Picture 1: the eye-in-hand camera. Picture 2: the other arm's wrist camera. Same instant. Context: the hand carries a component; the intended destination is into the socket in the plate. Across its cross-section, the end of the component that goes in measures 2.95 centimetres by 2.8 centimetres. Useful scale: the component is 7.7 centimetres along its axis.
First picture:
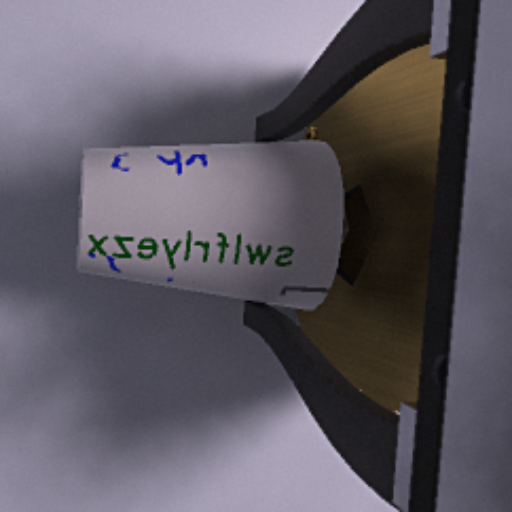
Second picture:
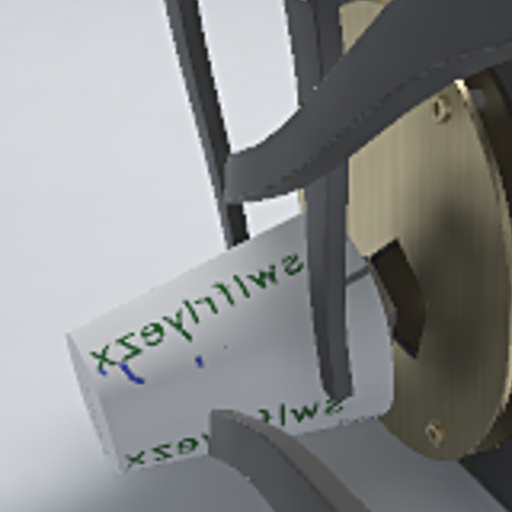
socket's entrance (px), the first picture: (347, 234)
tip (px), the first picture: (330, 227)
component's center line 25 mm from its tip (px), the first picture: (256, 222)
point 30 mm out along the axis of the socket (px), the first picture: (262, 227)
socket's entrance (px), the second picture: (397, 297)
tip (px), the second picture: (373, 302)
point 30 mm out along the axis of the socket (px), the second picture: (290, 324)
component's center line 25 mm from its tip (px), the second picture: (285, 333)
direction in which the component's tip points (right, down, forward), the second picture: [0.91, -0.33, 0.24]
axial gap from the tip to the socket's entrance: 6.1 mm
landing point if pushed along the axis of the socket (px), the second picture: (394, 297)
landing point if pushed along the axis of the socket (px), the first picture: (346, 228)
